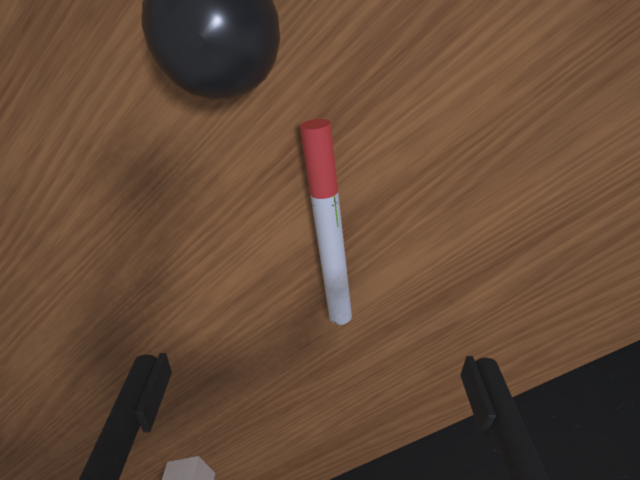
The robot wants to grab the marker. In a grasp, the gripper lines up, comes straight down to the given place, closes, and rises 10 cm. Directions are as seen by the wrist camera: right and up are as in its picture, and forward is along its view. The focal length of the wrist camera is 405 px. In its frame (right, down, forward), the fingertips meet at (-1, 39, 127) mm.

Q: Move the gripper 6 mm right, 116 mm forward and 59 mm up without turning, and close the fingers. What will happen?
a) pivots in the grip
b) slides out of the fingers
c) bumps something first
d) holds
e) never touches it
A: d

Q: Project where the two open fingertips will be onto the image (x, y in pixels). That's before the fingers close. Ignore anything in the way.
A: (251, 205) and (404, 206)

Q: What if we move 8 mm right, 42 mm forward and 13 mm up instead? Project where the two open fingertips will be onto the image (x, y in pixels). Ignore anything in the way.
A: (226, 301) and (446, 303)

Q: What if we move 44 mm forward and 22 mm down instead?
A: (208, 382) and (426, 384)

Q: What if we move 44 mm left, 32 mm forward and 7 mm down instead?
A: (88, 356) and (322, 358)

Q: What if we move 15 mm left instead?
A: (120, 362) and (413, 364)

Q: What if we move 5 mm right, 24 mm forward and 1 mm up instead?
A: (206, 340) and (453, 342)

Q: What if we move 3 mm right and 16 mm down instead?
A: (179, 414) and (472, 416)

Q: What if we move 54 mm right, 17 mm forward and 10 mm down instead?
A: (338, 376) and (596, 379)

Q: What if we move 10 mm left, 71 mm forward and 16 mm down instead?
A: (203, 351) and (391, 353)
